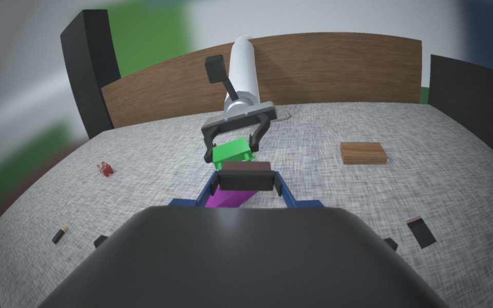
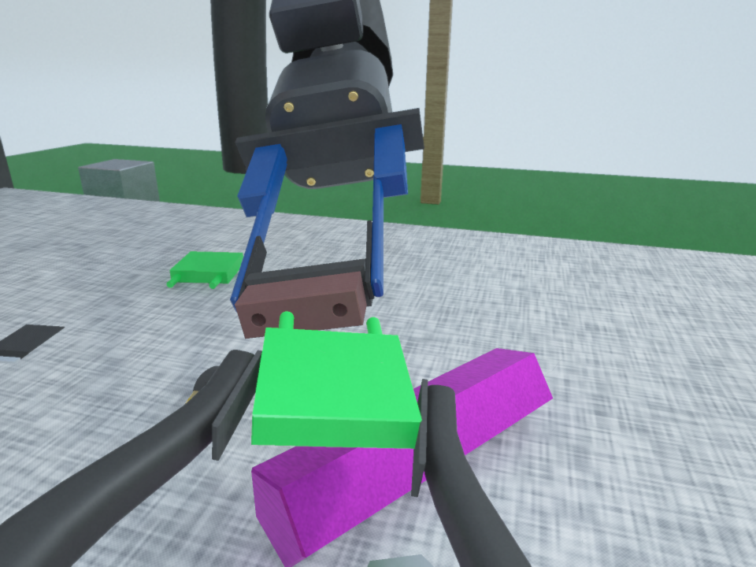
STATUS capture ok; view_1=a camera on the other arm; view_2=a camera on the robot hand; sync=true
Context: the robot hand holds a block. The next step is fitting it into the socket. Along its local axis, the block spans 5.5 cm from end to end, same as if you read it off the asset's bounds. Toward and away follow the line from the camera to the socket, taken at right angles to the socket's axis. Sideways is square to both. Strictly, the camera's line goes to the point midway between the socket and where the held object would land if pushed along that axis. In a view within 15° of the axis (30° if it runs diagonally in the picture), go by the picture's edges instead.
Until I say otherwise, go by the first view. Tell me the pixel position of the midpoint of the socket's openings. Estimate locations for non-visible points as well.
[246, 167]

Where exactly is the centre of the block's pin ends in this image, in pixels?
[234, 166]

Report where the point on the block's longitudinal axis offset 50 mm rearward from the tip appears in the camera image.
[230, 147]

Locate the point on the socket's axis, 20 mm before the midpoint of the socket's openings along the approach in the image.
[246, 156]

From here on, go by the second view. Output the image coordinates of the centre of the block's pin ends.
[330, 319]

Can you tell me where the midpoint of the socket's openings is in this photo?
[298, 315]

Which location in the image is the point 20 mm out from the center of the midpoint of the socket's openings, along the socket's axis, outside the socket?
[285, 345]

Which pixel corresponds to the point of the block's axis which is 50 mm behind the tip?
[336, 418]

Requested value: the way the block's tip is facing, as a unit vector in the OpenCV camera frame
[-0.11, -0.43, 0.89]

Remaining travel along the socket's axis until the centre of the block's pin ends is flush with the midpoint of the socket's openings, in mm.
3 mm

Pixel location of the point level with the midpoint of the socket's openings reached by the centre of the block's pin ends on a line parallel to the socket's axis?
[331, 315]

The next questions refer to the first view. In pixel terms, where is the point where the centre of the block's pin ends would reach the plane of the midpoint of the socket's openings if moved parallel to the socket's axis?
[234, 168]

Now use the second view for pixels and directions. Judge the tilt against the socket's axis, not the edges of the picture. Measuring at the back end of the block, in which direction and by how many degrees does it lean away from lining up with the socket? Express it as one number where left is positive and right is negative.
-10°

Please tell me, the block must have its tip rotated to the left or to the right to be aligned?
To the right.

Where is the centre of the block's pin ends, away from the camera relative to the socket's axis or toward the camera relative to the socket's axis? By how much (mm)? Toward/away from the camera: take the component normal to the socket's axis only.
toward, 4 mm

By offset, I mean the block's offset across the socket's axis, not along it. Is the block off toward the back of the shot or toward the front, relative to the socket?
Toward the front

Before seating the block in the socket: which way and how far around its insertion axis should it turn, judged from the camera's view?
counterclockwise 17°

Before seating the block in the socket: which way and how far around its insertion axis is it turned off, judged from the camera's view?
clockwise 17°

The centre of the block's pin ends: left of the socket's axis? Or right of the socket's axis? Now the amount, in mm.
right, 11 mm

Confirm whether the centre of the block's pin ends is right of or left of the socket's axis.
right

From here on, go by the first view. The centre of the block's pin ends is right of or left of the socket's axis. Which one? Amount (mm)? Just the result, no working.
left, 11 mm

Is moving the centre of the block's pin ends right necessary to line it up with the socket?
yes
